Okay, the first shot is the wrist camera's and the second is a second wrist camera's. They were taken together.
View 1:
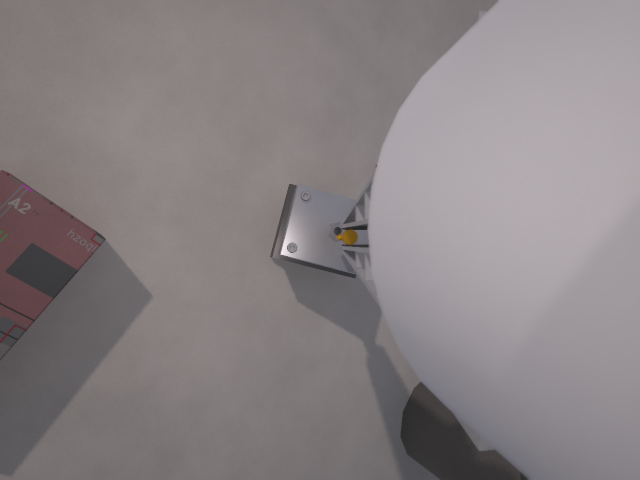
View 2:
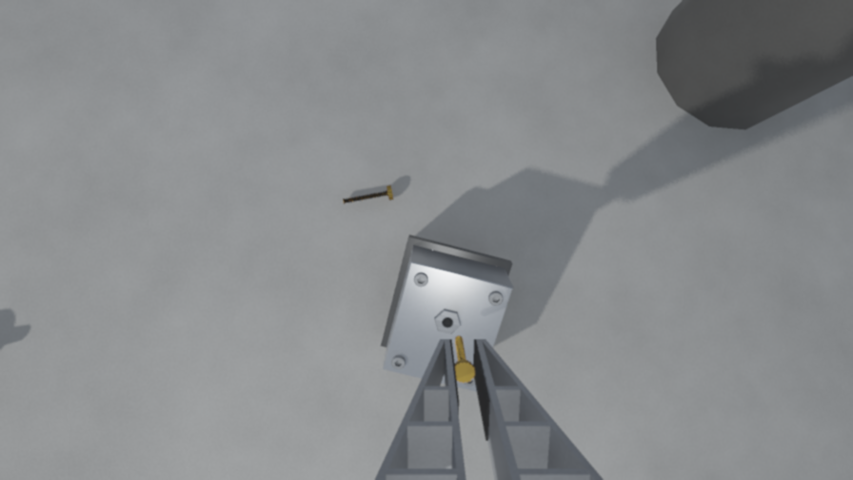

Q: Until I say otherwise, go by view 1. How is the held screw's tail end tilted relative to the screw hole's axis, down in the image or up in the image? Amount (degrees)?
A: down, 1°
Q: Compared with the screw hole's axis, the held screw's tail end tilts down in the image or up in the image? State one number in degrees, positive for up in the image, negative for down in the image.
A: -1
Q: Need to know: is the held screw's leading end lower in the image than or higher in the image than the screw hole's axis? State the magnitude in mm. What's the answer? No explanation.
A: lower, 3.7 mm
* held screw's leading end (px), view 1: [339, 237]
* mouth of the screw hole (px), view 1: [337, 231]
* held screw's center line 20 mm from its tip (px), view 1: [348, 237]
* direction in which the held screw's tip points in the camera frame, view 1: [-0.16, 0.00, 0.99]
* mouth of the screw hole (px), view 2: [447, 322]
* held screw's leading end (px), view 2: [458, 338]
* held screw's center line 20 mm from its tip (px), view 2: [463, 367]
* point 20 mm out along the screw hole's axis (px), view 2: [449, 347]
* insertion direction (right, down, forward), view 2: [0.02, -0.26, 0.96]
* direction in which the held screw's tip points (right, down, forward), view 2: [0.00, -0.25, 0.97]
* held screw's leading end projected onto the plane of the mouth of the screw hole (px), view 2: [457, 325]
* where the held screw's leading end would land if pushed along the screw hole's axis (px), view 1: [335, 237]
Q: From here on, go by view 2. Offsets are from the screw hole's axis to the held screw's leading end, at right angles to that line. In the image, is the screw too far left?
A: No
